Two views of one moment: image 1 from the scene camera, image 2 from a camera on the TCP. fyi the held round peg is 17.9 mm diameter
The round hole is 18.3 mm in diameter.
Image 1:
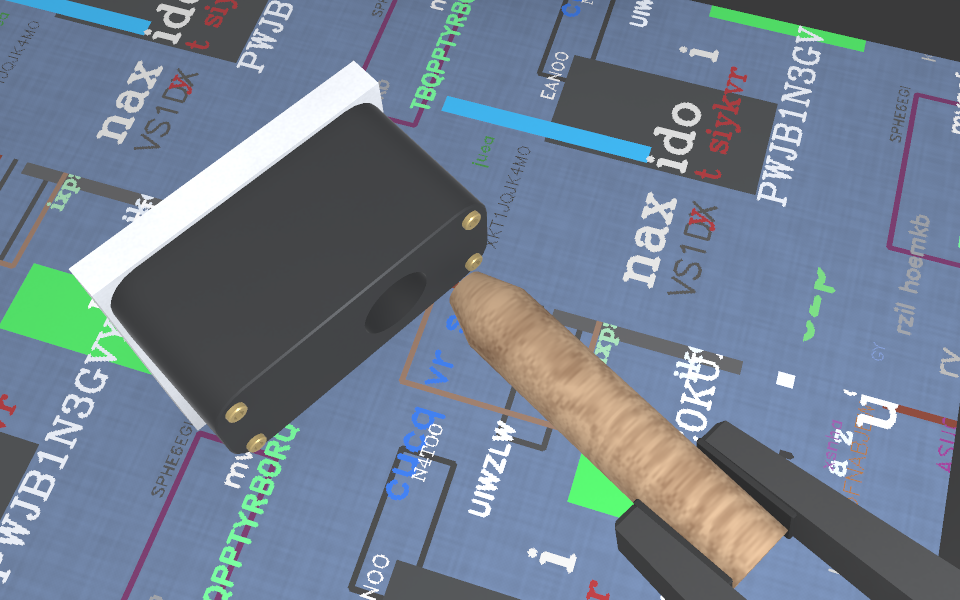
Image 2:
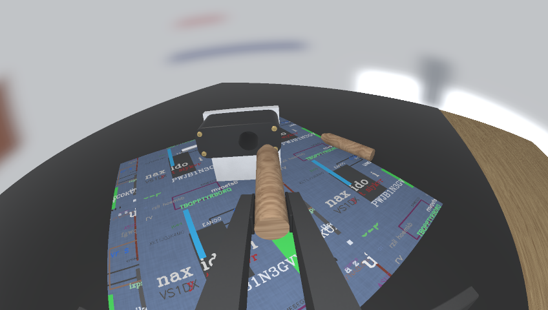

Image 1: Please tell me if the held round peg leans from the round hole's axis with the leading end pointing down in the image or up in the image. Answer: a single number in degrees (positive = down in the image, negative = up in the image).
1
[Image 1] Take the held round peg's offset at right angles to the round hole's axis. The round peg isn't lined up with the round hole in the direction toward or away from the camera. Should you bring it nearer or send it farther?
Nearer
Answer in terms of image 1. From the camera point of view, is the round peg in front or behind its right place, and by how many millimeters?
Behind, 11 mm
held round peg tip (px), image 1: x=464, y=287
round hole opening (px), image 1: x=396, y=303
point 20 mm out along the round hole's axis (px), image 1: x=456, y=363
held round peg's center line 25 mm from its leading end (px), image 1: x=541, y=359
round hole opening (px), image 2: x=248, y=141
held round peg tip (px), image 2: x=267, y=149
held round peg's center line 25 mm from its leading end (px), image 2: x=268, y=164
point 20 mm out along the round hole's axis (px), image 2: x=246, y=152
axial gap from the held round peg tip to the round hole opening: 5 mm
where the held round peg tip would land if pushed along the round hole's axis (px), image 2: x=267, y=146
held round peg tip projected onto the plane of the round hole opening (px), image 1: x=449, y=273
